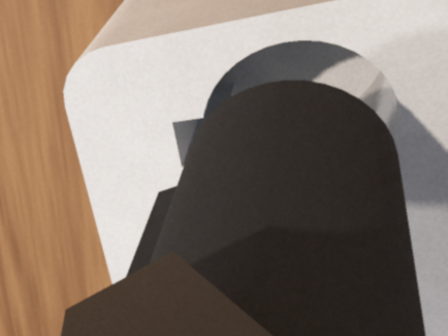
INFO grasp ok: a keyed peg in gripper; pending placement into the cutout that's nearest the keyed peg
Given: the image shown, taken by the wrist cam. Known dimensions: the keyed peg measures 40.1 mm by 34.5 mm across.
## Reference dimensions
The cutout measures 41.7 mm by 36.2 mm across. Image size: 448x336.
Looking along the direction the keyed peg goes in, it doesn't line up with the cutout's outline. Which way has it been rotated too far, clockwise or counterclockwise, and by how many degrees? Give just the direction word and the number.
counterclockwise 14

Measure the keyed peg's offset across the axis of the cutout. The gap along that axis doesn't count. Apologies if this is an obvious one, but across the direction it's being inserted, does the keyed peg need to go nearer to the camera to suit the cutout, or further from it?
further

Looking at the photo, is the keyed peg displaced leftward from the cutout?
Yes
